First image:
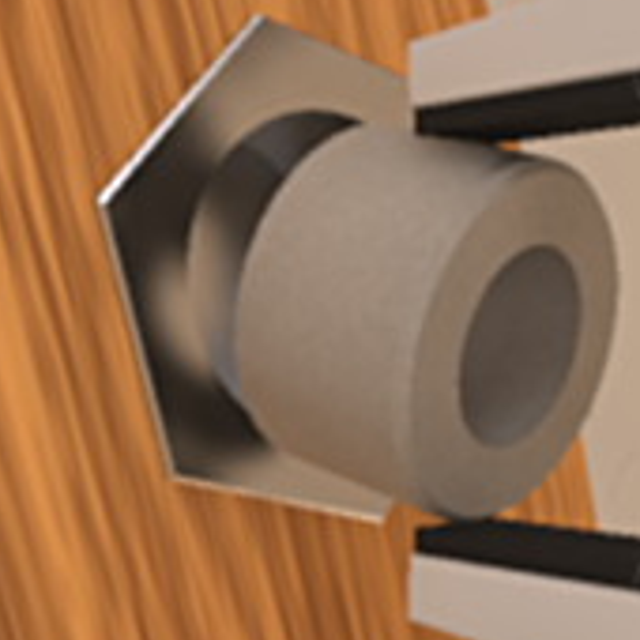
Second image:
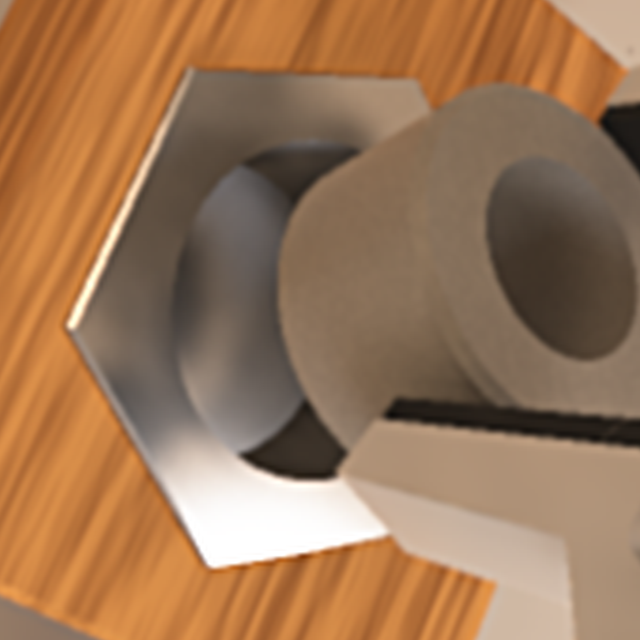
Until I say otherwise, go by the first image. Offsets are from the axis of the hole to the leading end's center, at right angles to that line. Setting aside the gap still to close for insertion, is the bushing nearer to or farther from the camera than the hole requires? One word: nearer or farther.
nearer
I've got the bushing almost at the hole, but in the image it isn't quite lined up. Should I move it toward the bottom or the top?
top
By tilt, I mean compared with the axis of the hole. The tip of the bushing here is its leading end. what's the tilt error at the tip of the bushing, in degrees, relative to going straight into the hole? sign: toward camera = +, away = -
+10°
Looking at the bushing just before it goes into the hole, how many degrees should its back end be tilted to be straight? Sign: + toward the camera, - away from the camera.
+10°
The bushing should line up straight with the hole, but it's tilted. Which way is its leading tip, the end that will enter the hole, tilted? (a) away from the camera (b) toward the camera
b
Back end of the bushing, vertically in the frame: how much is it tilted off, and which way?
15°, down
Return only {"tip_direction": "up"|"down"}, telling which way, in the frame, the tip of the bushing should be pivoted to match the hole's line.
{"tip_direction": "down"}
